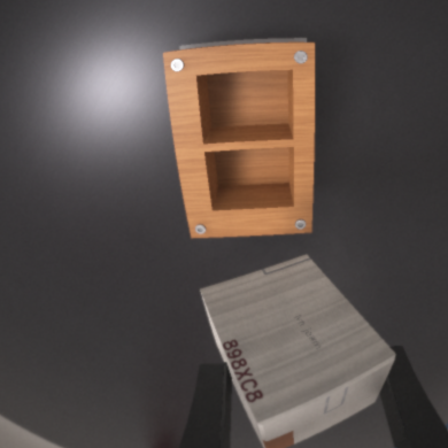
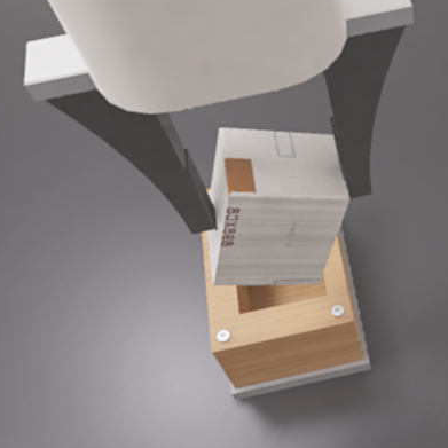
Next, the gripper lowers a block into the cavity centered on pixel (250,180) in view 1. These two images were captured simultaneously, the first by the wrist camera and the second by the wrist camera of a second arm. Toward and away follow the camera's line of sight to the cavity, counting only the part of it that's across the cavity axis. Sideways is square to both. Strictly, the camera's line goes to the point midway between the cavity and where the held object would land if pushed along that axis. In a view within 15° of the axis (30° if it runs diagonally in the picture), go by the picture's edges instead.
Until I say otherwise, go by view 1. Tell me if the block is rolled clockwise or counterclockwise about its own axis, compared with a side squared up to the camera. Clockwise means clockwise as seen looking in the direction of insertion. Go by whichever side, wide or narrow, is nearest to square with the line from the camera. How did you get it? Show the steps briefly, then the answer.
Across its leading end, its midline runs from [210, 315] to [303, 283]
Square to the camera, that would run from [214, 323] to [301, 274]
So it's rolled about 15° clockwise
So: Clockwise
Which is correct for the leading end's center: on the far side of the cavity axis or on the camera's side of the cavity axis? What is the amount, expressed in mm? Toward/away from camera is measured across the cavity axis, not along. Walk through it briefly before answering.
View 1: leading end at [258, 299], cavity at [250, 180]
View 2: leading end at [262, 254], cavity at [279, 276]
Let g be the gap along the axis, d the offset away from view 1's camera, and s the offset to the right in view 1
s ≈ 3.4 mm
In view 1 it looks 39.7 mm out along the axis: 0.43 g + 0.9 d - 0.03 s = 39.7
In view 2 it looks 9.5 mm out along the axis: 0.58 g - 0.78 d - 0.22 s = 9.5
Solving: g = 47.0 mm, d = 21.8 mm
So: Far side, 21.8 mm
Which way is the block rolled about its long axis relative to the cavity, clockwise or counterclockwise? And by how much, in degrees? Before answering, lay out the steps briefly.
Across its leading end, its midline runs from [210, 315] to [303, 283]
Matched to the cavity, that would run from [210, 314] to [303, 283]
So it's rolled about 1° counterclockwise
So: Counterclockwise, 1 deg
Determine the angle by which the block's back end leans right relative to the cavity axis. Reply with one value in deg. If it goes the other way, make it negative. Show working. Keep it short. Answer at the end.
Leading end at [258, 299]
30 mm back along its center line: [299, 367]
If it were straight, that would be at [259, 376]
The difference has a component of 40.5 px right
At about 3.64 px/mm, that's 40.5 / 3.64 = 11.1 mm
Its back end leans asin(11.1 / 30) = 22° that way, so its leading end points left
So: 22
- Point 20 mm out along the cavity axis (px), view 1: [249, 203]
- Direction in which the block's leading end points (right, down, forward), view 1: [-0.42, -0.43, 0.80]
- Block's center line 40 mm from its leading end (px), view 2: [281, 176]
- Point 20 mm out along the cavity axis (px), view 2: [268, 249]
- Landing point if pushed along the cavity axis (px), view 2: [289, 320]
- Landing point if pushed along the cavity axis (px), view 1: [257, 223]
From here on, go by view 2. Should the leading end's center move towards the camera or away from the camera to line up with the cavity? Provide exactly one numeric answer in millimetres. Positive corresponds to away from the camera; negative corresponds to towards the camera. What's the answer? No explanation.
21.8
